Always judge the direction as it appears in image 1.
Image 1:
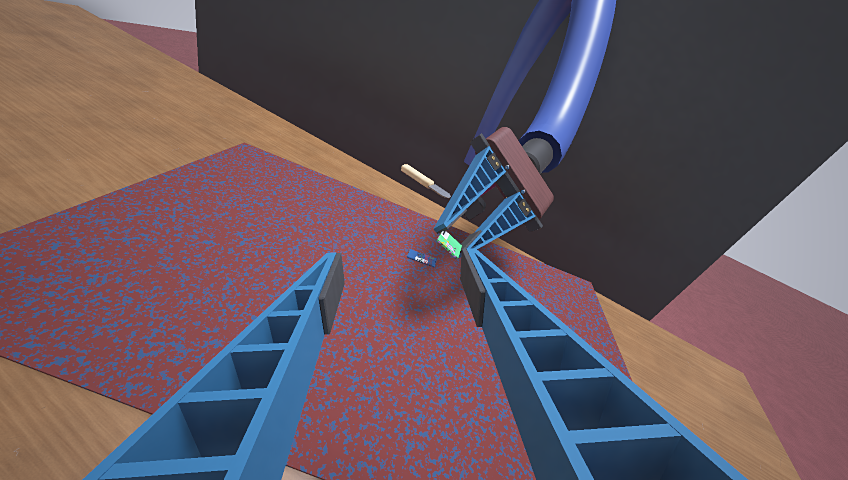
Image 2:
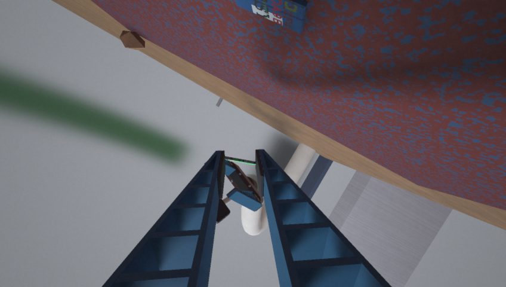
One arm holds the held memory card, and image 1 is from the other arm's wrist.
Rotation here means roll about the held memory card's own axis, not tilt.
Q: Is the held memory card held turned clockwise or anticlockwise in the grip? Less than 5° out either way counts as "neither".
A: Anticlockwise

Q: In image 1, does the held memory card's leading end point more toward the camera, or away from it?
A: Toward
